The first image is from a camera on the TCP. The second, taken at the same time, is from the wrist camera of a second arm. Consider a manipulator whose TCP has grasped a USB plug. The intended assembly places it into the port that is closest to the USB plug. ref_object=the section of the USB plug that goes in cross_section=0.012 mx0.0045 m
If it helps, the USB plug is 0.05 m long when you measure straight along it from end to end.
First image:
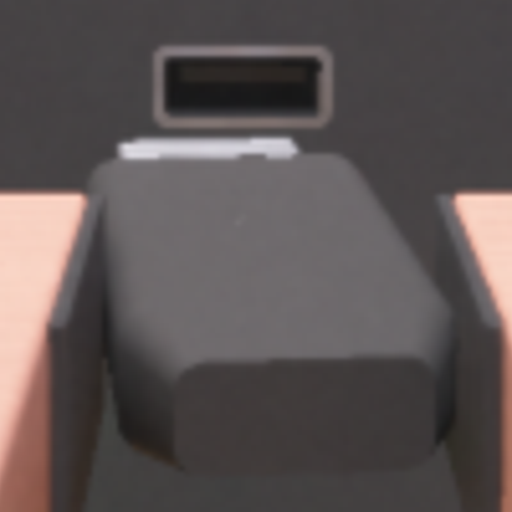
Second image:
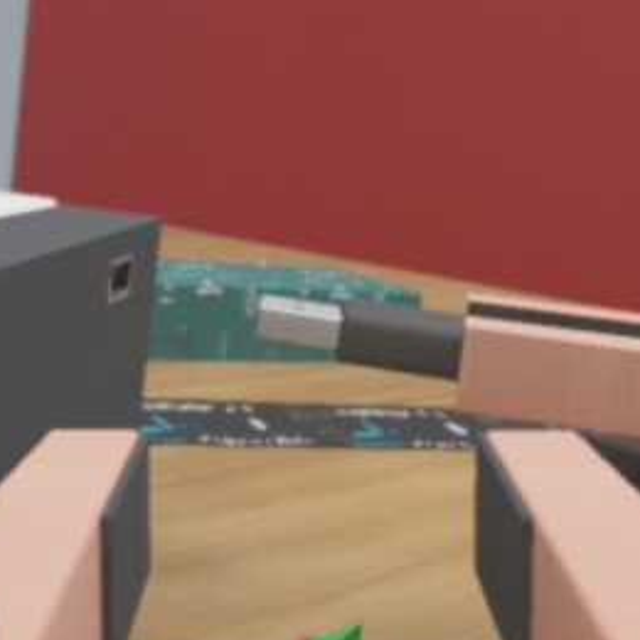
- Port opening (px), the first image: (242, 86)
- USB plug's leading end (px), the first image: (206, 171)
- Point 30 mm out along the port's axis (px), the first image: (241, 159)
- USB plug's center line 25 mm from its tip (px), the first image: (246, 271)
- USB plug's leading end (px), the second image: (258, 315)
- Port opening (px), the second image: (120, 278)
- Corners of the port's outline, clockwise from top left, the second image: (112, 266), (131, 258), (127, 289), (109, 298)
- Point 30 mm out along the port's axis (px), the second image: (318, 304)
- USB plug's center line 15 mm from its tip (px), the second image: (359, 331)
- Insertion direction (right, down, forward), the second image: [-0.99, -0.13, 0.11]
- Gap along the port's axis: 2.2 cm
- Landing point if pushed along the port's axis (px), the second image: (114, 296)
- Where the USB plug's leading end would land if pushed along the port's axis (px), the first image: (210, 117)
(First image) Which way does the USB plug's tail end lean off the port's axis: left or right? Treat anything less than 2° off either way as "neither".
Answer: Right
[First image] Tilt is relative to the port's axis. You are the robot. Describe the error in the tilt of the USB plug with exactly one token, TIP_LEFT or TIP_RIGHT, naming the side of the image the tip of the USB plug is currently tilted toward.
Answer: TIP_LEFT
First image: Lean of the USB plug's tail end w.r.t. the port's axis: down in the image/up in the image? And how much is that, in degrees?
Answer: 2° down
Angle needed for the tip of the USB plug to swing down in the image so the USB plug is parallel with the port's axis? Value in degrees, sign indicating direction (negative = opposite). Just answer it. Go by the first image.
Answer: +2
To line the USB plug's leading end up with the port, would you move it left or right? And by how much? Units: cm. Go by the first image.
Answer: 0.2 cm right
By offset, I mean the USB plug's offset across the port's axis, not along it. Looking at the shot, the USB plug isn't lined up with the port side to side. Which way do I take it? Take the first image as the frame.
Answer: Right
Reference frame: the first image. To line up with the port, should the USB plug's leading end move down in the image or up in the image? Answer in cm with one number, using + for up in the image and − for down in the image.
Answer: +0.2
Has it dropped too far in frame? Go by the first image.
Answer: Yes
